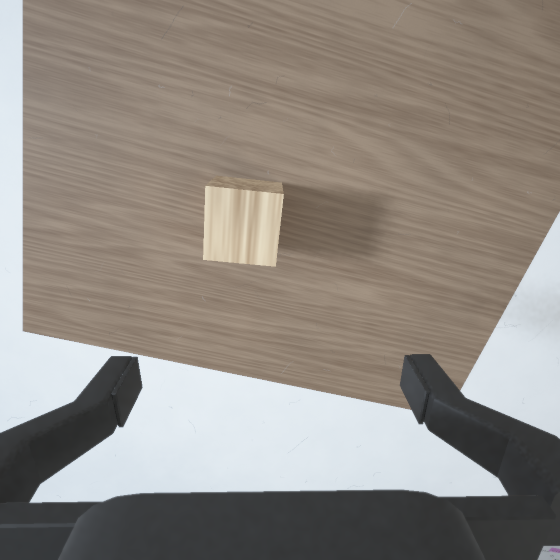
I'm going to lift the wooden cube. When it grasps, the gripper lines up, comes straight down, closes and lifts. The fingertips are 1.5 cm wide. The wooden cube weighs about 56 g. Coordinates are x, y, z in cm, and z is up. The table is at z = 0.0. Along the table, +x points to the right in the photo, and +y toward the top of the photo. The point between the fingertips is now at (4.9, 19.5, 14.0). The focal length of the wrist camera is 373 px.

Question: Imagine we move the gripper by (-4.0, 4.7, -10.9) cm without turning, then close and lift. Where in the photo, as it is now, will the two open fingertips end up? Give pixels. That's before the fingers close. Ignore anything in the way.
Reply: (121, 200) and (290, 201)

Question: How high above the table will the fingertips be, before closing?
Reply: 3.0 cm

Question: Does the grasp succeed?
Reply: Yes.

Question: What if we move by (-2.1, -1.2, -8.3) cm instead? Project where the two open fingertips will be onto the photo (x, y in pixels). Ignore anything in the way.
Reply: (153, 304) and (323, 304)
